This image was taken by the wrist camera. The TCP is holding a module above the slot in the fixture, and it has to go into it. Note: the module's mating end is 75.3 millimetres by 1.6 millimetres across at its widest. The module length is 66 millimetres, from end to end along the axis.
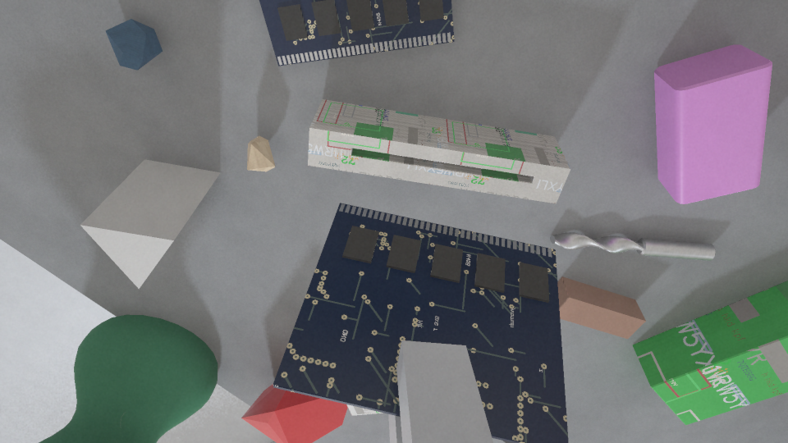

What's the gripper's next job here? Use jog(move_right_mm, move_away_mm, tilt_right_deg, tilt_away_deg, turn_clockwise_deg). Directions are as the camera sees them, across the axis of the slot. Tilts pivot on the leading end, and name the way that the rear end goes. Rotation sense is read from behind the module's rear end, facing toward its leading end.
jog(0.2, -0.1, 8, -10, 0)
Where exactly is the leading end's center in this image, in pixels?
x=446, y=227
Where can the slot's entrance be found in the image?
x=443, y=166
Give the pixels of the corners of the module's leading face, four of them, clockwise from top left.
x=344, y=203, x=550, y=248, x=549, y=250, x=344, y=206
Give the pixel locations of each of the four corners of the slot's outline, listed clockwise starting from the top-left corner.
x=352, y=148, x=533, y=176, x=531, y=183, x=351, y=155
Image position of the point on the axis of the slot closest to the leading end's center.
x=446, y=226
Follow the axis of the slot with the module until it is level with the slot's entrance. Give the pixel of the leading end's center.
x=442, y=166
